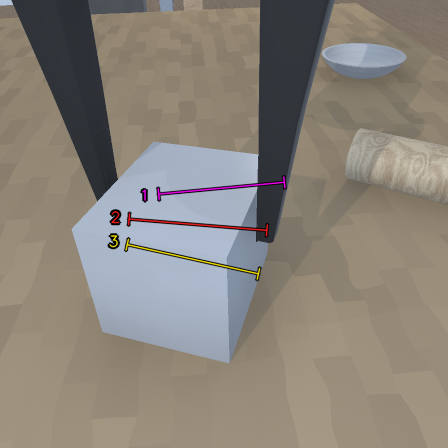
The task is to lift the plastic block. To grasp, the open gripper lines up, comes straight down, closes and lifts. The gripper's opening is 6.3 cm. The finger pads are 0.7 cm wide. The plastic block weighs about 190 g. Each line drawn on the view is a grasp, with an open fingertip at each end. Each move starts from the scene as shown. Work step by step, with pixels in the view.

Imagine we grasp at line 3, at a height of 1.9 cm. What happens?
Open fingertips: (127, 244) and (258, 273)
Way in: clear.
The fingers overlap it by 3.7 cm from their tips.
Width at the pads: 5.6 cm
Once gripped, the pads press on it head-on.
Weight: about 190 g
Center of mass: (188, 243), 0.1 cm horizontally from the middle of where it's gripped
The pads can hold that.
Answer: It's held firmly, and lifts cleanly.

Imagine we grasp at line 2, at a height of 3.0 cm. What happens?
Open fingertips: (129, 219) and (266, 230)
Way in: clear.
The fingers overlap it by 2.6 cm from their tips.
Width at the pads: 5.7 cm
Once gripped, the pads press on it about 5° from head-on.
Weight: about 190 g
Center of mass: (188, 243), 1.1 cm horizontally from the middle of where it's gripped
The pads can hold that.
Answer: It's held firmly, and lifts cleanly.
